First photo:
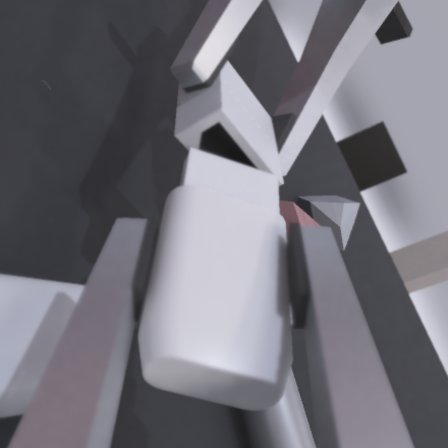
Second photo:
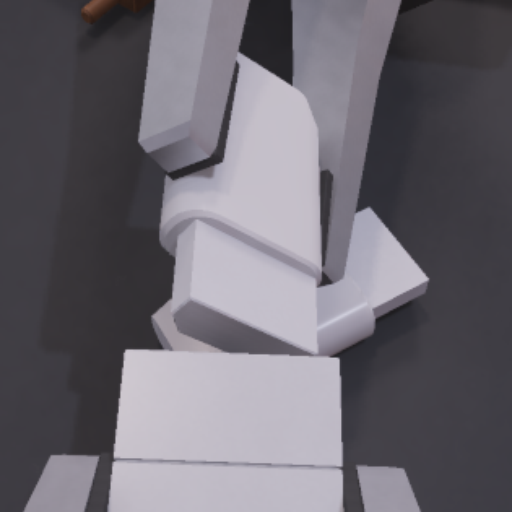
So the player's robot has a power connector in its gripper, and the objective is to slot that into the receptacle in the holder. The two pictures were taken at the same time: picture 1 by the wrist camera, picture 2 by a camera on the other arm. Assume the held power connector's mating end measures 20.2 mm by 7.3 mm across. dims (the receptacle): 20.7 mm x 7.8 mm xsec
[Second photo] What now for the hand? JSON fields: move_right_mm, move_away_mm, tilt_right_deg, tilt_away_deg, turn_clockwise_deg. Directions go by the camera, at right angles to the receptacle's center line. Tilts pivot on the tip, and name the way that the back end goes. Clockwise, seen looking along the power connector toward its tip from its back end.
{"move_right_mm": -0.8, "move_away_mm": -0.3, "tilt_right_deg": 0, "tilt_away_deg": -6, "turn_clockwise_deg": 35}
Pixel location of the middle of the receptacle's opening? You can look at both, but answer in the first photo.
(231, 161)
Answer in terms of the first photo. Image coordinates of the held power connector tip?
(228, 173)
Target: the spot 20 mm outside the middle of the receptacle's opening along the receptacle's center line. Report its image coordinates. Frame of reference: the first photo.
(235, 220)
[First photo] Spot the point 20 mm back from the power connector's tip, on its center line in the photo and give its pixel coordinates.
(223, 240)
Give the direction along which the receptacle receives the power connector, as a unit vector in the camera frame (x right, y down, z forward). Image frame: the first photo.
[-0.03, -0.57, 0.82]
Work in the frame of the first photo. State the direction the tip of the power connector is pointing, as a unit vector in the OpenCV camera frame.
[0.05, -0.61, 0.79]
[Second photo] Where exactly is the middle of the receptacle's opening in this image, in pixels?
(231, 374)
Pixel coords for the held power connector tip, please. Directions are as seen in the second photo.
(239, 340)
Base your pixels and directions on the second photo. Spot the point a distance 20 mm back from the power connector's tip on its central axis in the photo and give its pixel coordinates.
(244, 223)
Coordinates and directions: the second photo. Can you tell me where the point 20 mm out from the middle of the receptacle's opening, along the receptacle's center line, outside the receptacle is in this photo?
(237, 243)
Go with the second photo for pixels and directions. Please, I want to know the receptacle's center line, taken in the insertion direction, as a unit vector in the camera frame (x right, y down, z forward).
[-0.03, 0.88, -0.46]
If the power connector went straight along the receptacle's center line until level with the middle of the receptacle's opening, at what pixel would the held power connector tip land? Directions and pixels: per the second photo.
(238, 376)
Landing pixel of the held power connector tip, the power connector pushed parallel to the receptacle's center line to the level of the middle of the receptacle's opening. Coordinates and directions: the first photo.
(228, 159)
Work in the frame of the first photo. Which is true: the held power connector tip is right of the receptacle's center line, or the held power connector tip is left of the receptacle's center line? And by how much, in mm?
0.7 mm left
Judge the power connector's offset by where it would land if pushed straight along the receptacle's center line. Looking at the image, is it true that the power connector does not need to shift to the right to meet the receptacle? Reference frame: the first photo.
No
